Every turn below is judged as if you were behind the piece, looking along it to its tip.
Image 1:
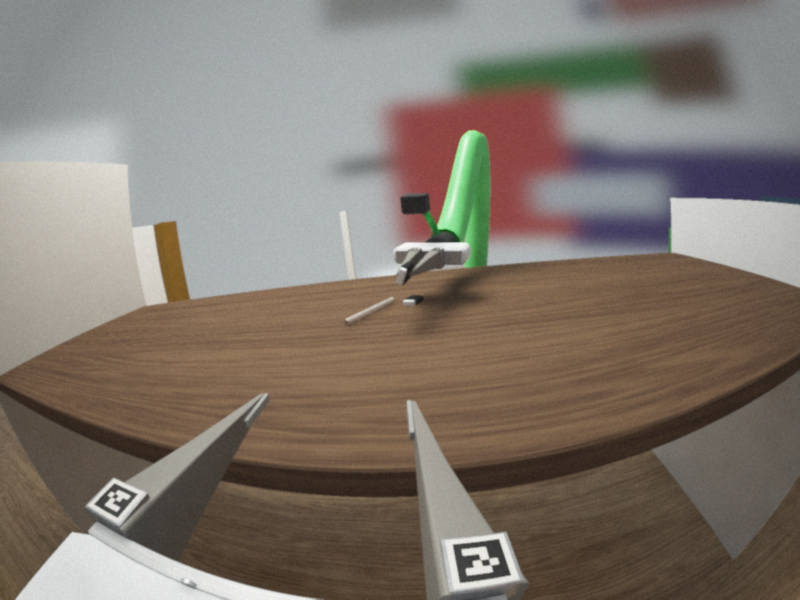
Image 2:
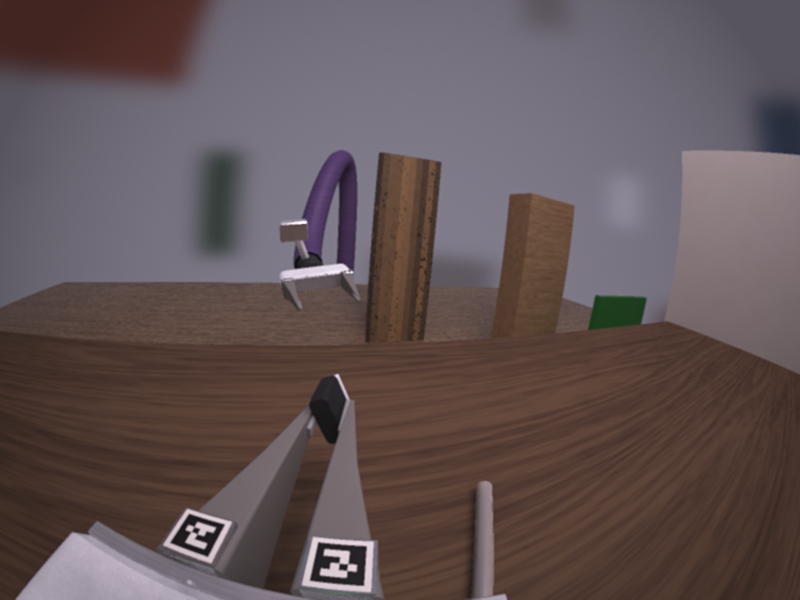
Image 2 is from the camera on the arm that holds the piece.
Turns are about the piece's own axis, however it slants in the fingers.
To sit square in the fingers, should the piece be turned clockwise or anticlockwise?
clockwise

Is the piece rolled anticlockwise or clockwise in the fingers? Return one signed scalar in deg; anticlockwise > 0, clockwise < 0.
20
